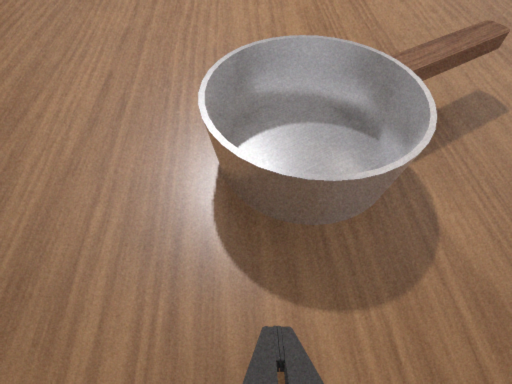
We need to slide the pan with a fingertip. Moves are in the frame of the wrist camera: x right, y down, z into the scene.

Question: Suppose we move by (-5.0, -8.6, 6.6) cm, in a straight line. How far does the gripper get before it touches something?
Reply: All the way

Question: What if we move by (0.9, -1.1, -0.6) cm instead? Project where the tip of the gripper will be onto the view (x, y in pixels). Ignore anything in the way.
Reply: (297, 313)
